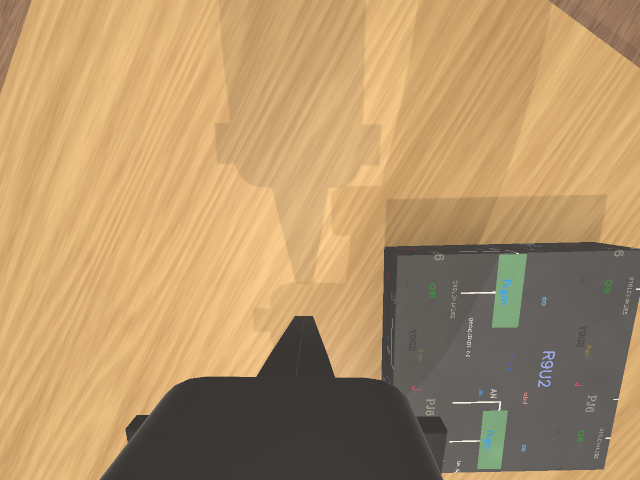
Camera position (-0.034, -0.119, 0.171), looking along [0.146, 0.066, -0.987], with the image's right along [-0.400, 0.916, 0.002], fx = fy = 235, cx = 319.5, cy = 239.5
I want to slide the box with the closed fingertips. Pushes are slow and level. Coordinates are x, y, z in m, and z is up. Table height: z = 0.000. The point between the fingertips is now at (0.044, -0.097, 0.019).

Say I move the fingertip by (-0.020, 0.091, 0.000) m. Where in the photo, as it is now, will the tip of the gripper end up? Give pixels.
(433, 342)

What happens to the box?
It slides along with almost no turn.
